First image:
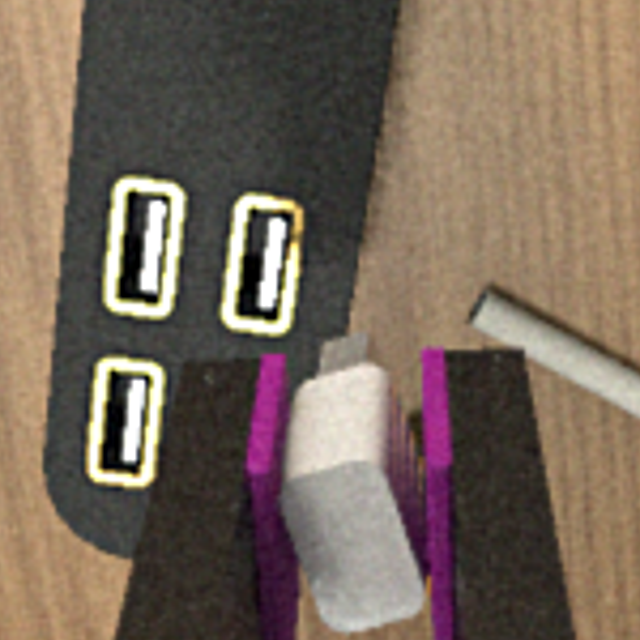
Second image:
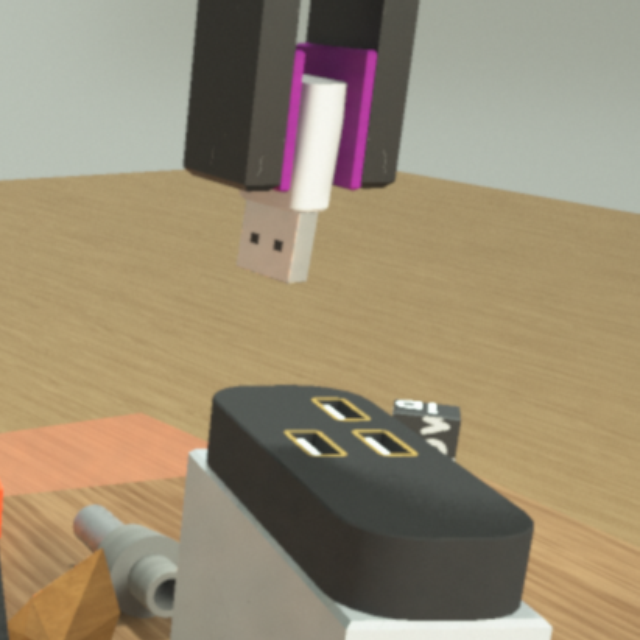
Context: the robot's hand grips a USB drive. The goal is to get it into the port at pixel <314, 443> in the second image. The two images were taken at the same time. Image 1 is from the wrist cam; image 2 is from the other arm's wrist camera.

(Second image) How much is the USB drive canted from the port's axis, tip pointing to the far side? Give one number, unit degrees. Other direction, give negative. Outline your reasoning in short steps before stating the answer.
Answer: If it were straight, the USB drive would be seen about 79° from end-on
It's seen about 77° from end-on
Its rear end leans 79 - 77 = 2° to the near side, so its tip points to the far side
So: 2
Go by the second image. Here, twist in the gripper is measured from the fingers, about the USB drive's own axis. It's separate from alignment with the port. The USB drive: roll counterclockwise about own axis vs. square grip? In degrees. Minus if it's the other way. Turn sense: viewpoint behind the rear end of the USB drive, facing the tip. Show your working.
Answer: Across its tip, its midline runs from [244, 265] to [297, 283]
Square in the fingers, that would run from [252, 265] to [289, 283]
So it's rolled about 15° counterclockwise
So: 15
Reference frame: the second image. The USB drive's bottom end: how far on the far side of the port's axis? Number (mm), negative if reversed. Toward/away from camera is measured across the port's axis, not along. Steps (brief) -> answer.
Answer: The second image: tip at [270, 274], port at [314, 443]
The first image: tip at [367, 396], port at [263, 265]
Let g be the gap along the axis, d the offset away from the second image's camera, and s the offset to the right in the second image
s ≈ -10.4 mm
In the second image it looks 27.3 mm out along the axis: 0.96 g + 0.29 d + 0.01 s = 27.3
In the first image it looks 9.9 mm out along the axis: 0.34 g + 0.89 d - 0.31 s = 9.9
Solving: g = 29.7 mm, d = -3.8 mm
So: -3.8
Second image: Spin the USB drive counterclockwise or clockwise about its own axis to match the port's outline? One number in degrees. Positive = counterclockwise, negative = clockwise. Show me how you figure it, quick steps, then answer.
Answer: Across its tip, its midline runs from [244, 265] to [297, 283]
Matched to the port, that would run from [259, 265] to [282, 283]
So it's rolled about 27° counterclockwise
So: -27
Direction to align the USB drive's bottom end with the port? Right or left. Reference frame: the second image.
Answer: Right
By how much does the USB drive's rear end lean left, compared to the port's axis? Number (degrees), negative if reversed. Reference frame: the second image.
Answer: -3
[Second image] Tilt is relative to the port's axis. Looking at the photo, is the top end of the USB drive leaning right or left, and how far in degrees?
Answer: Right, 3°
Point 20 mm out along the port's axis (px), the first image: [250, 336]
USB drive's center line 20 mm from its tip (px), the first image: [358, 483]
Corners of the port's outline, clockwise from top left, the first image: [246, 204], [295, 211], [279, 325], [231, 318]
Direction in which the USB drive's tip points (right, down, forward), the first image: [0.07, -0.36, 0.93]
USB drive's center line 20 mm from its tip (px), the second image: [290, 154]
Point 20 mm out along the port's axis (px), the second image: [328, 331]
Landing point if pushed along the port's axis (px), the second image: [251, 443]
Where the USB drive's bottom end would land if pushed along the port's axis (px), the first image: [369, 282]
